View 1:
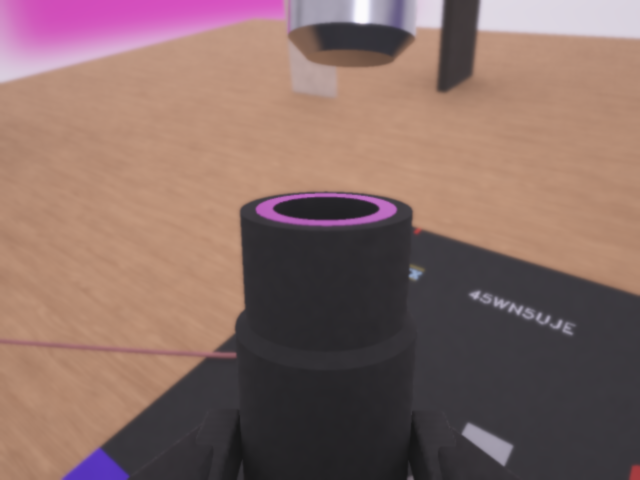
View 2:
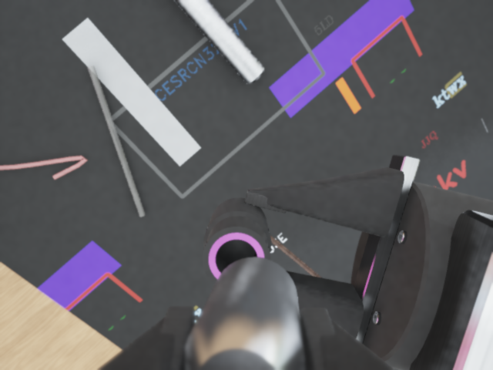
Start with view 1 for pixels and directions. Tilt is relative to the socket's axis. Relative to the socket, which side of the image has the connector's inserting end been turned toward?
Left

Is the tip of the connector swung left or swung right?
It's swung left.

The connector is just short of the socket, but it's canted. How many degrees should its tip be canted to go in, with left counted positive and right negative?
-1.9°

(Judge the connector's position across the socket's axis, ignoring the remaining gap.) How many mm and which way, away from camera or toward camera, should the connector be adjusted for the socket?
6.1 mm away from the camera.

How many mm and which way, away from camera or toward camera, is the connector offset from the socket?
6.1 mm toward the camera.

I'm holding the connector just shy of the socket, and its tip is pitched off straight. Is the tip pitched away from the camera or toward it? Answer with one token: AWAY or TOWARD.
TOWARD

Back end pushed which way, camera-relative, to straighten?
Toward the camera.

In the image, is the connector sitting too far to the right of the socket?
Yes
